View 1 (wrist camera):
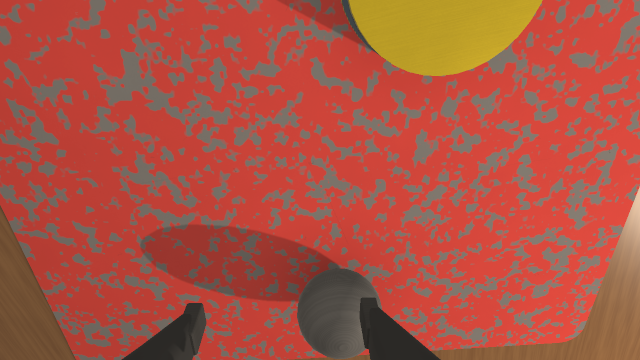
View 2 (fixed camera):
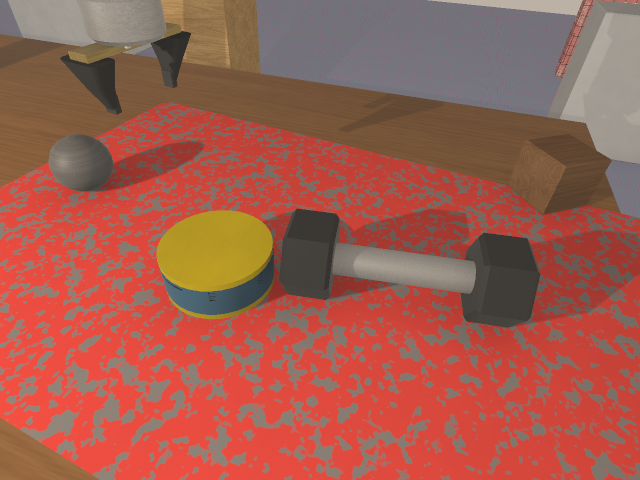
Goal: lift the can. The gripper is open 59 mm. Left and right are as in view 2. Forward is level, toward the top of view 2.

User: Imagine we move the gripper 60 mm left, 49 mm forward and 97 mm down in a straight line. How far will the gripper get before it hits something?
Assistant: About 76 mm
